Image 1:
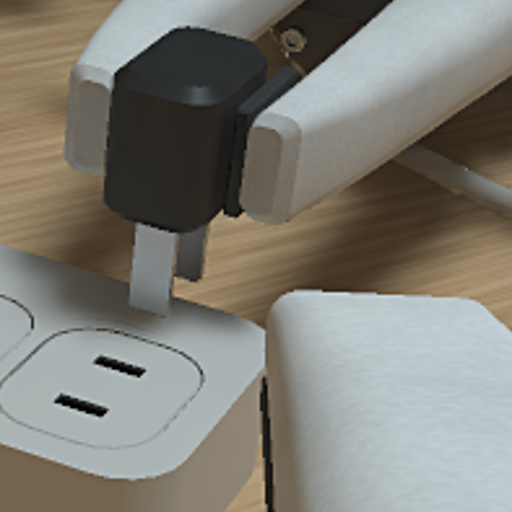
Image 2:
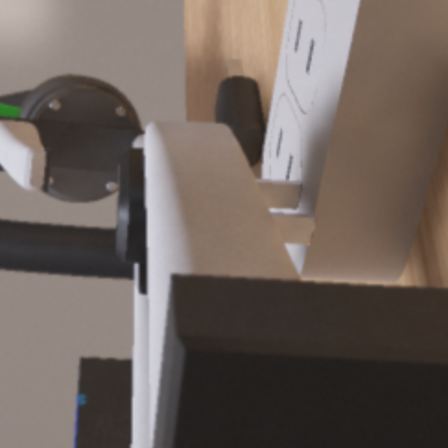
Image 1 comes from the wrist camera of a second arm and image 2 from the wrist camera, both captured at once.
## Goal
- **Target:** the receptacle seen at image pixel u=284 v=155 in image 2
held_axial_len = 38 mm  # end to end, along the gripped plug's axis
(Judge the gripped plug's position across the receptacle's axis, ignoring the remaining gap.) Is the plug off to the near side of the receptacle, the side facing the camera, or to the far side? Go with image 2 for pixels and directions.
near
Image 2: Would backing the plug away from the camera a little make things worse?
No
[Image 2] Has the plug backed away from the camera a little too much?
No
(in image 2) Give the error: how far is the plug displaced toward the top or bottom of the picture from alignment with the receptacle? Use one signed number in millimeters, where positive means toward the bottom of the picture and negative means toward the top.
+12 mm
